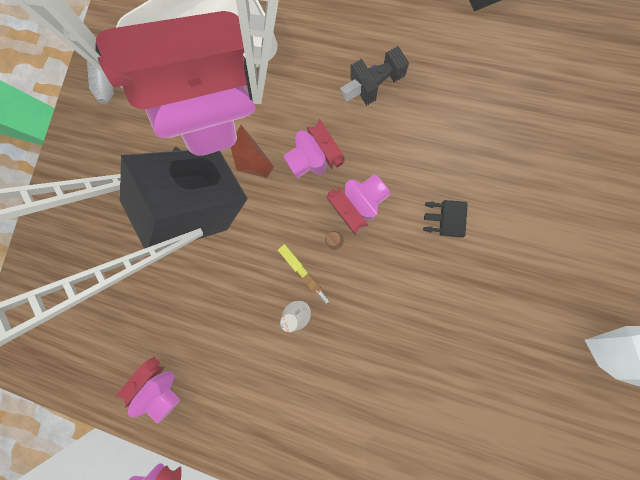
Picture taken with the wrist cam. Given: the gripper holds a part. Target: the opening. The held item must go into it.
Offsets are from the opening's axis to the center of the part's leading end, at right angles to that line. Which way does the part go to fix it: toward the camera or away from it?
Toward the camera, 9 mm.

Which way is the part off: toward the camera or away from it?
Away from the camera, 9 mm.

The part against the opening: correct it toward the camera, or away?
toward the camera

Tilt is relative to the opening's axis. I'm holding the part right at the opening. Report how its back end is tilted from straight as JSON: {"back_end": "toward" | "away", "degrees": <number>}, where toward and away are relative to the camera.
{"back_end": "toward", "degrees": 14.0}

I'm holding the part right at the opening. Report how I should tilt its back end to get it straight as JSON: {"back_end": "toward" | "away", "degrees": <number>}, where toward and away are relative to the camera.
{"back_end": "away", "degrees": 14.0}

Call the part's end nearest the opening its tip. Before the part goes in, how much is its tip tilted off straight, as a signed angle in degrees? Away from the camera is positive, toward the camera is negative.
+14.0°

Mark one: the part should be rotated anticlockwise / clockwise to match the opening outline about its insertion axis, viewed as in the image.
anticlockwise

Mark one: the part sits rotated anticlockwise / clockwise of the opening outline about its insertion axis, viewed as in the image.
clockwise

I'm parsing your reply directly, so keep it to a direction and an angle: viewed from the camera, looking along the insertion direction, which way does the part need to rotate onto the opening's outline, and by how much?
counterclockwise 5.9°

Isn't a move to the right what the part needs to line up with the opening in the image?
No

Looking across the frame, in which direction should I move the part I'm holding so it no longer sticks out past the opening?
To the left.

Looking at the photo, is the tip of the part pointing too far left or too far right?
It's pointing too far right.

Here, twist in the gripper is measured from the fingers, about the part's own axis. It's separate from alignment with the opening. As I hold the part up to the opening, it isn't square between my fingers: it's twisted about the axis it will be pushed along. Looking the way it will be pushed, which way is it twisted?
Counterclockwise

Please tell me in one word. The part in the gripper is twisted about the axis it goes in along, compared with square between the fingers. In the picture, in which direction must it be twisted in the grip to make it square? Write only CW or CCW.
CW

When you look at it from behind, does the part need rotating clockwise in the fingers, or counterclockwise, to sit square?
clockwise
